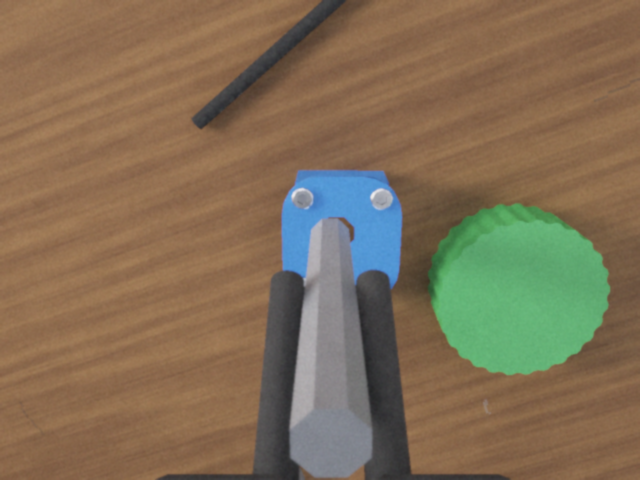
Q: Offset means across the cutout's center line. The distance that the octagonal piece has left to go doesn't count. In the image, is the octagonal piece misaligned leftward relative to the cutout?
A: Yes
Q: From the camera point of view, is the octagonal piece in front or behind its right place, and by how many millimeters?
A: In front, 4.3 mm
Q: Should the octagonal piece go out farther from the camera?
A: Yes
